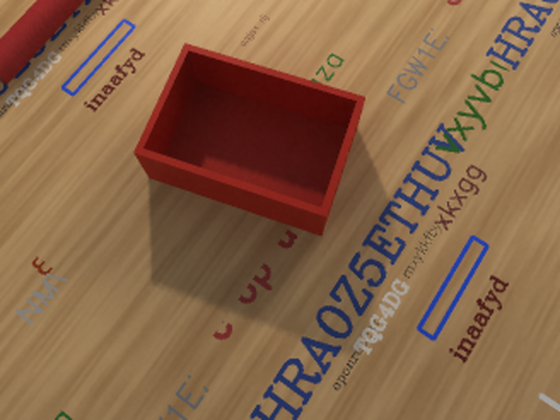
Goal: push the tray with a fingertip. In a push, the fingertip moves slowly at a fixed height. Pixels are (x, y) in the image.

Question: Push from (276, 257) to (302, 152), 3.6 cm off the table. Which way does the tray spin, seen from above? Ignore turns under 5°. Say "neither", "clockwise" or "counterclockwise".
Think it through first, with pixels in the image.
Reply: In the image, it goes mostly up.
The center of mass is at (253, 142). Projected to the push's height, it's at (251, 128).
The push's line passes right of the center of mass.
Pushing up, right of the center of mass, turns it counterclockwise.
Answer: counterclockwise
